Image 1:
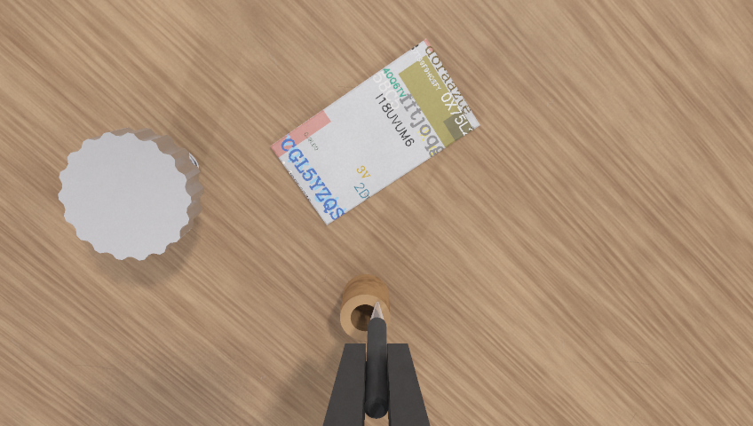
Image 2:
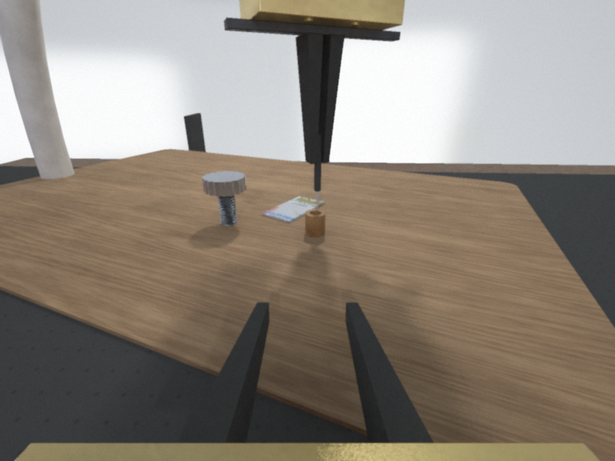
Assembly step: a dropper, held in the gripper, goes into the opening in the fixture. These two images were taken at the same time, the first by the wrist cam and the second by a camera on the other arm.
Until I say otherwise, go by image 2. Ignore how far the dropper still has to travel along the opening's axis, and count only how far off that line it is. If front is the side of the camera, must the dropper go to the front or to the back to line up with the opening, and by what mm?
To the front, 7.2 mm.
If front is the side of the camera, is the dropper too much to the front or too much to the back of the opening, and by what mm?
Too much to the back, 7.2 mm.
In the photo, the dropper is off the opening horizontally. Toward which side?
The right side
